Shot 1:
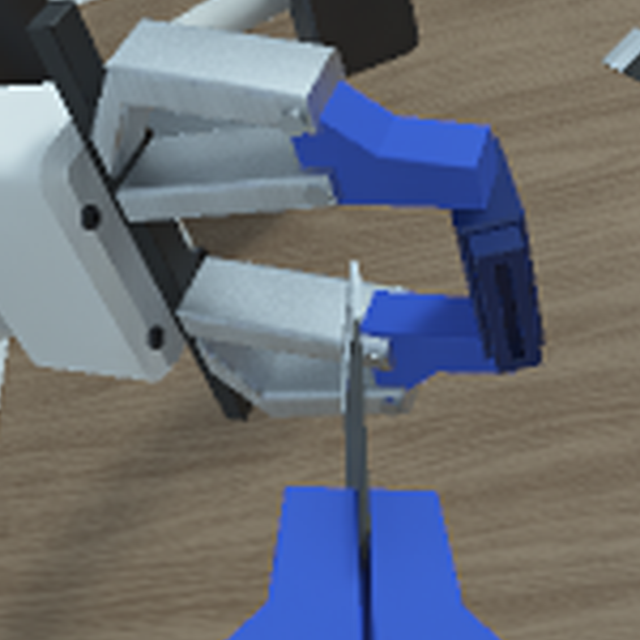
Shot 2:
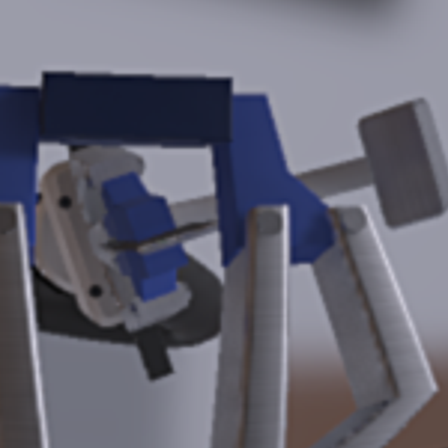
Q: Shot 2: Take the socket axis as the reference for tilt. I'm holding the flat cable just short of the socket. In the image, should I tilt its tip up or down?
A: Down
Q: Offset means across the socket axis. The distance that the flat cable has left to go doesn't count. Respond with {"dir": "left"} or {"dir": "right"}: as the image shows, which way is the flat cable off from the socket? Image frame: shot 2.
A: {"dir": "right"}
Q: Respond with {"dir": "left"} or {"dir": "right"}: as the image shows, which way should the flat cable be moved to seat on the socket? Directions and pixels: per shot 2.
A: {"dir": "left"}
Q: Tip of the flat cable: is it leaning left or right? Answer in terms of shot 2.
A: Right.
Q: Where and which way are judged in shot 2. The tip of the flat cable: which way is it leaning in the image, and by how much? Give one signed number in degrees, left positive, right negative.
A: -3°
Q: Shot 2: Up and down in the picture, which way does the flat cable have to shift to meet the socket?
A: Up
